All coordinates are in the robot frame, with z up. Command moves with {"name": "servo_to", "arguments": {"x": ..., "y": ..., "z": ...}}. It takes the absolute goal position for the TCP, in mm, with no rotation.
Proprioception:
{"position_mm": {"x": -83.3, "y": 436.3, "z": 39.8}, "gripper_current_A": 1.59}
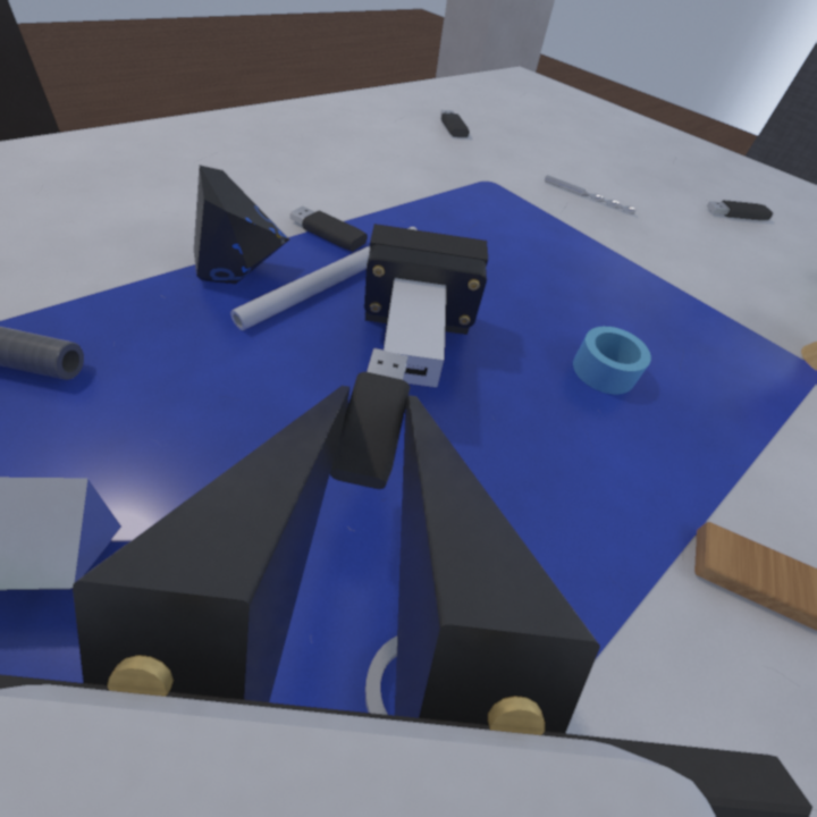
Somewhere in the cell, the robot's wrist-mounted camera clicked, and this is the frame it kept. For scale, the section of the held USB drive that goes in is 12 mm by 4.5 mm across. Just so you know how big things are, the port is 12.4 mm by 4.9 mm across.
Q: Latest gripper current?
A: 1.59 A
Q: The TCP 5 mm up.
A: {"name": "servo_to", "arguments": {"x": -83.3, "y": 436.3, "z": 44.8}}
